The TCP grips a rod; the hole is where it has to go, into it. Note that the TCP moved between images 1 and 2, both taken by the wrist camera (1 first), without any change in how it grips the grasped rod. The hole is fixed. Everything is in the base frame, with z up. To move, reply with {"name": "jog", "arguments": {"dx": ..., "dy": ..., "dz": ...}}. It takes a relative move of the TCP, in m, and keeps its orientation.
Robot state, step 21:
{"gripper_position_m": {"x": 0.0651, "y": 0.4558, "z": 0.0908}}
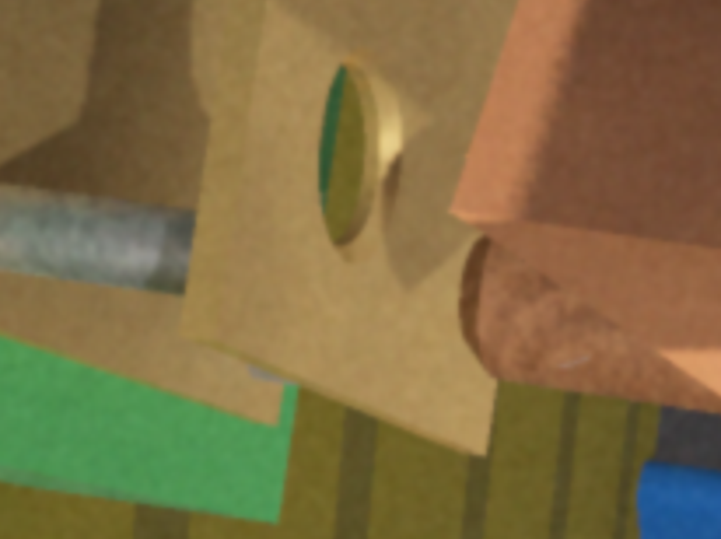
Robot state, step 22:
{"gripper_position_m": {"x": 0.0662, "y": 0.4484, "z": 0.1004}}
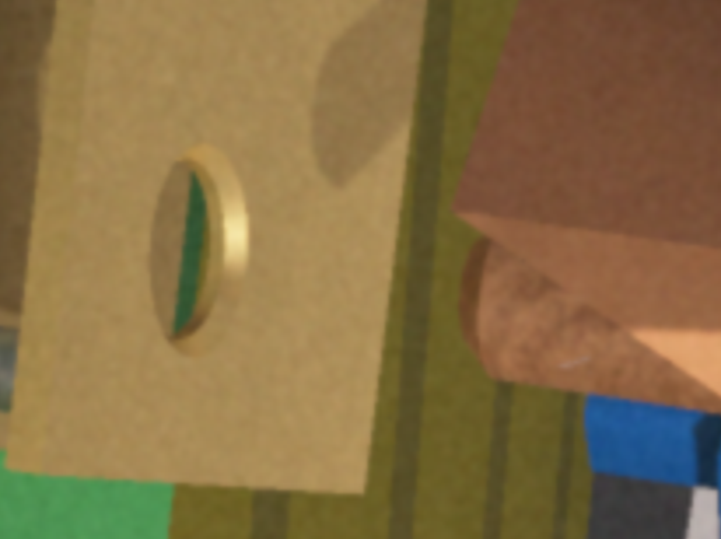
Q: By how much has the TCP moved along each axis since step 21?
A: {"x": 0.0011, "y": -0.0074, "z": 0.0096}
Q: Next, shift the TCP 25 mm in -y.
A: {"name": "jog", "arguments": {"dx": 0.0000, "dy": -0.0250, "dz": 0.0000}}
